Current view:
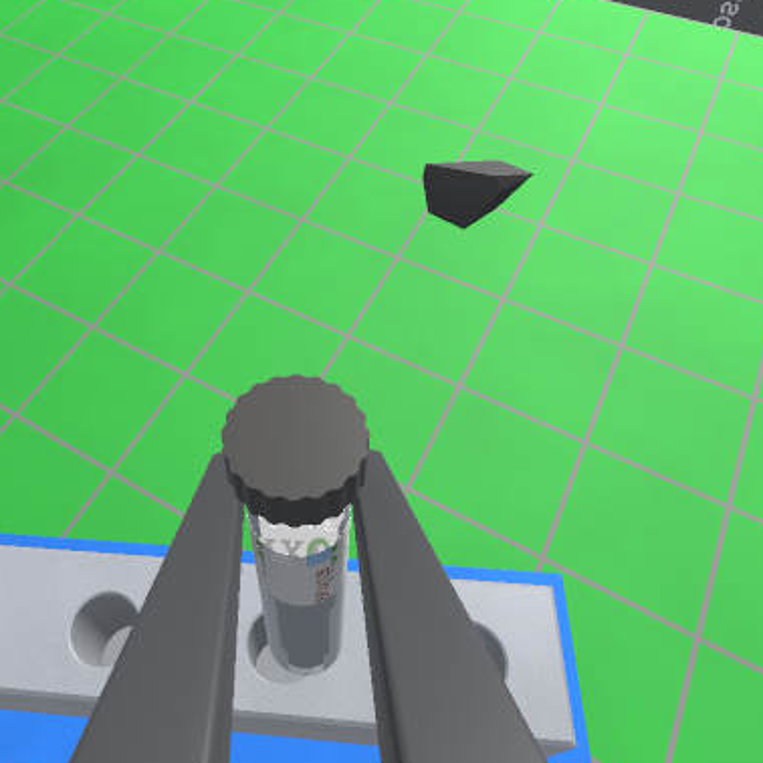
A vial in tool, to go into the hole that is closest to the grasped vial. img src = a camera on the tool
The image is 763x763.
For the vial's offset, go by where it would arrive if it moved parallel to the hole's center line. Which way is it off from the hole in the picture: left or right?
Right
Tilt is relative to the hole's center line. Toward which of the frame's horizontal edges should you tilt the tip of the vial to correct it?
Toward the top edge
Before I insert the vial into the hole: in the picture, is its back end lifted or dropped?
Lifted
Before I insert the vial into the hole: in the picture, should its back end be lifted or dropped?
Dropped
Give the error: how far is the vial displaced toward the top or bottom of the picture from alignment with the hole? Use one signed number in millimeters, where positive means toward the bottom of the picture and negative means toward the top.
+2.8 mm
